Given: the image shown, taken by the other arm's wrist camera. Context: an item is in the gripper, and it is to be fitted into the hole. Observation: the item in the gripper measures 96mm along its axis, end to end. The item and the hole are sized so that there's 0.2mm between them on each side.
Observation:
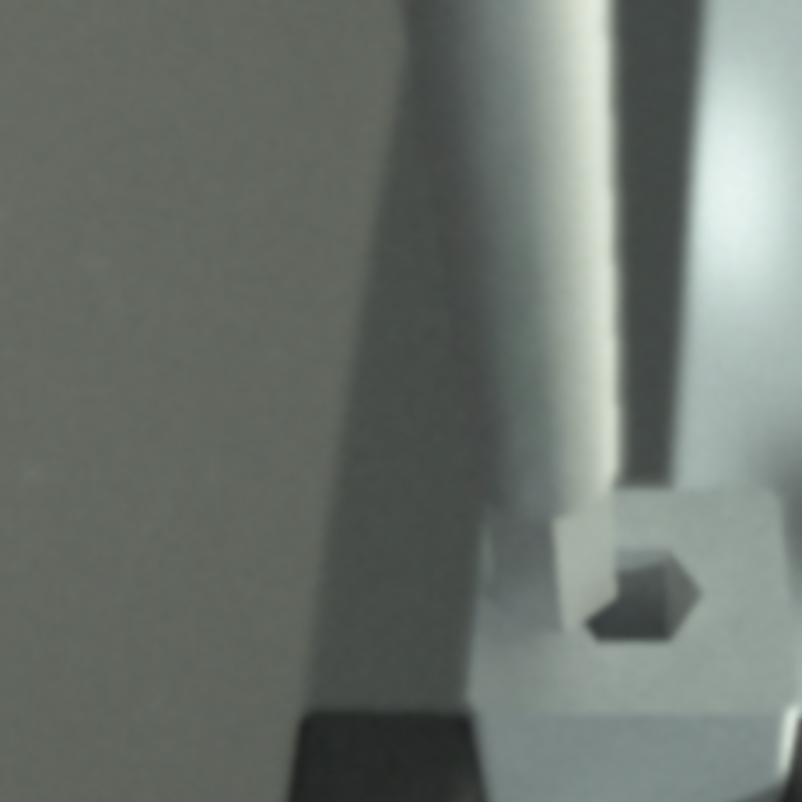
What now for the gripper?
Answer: Swing the item's rear end 6.4 degrees away from the viewer, pivoting on its tip. Twist it 19.1 degrees anticlockwise, as seen from its rear end. Shift the item 4.0 mm to the right. Then push it straight in.
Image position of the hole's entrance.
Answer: (633, 593)
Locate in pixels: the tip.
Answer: (553, 583)
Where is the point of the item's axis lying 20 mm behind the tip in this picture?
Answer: (527, 301)
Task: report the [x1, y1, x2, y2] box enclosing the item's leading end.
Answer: [494, 532, 614, 636]
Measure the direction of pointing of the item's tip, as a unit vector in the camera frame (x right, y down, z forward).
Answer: [0.01, 0.67, 0.74]
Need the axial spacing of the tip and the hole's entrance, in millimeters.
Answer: 0.5 mm
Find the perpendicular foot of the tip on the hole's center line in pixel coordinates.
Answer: (633, 587)
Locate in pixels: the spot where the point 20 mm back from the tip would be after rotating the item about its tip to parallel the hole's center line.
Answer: (534, 264)
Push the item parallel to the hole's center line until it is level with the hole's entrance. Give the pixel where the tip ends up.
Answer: (554, 589)
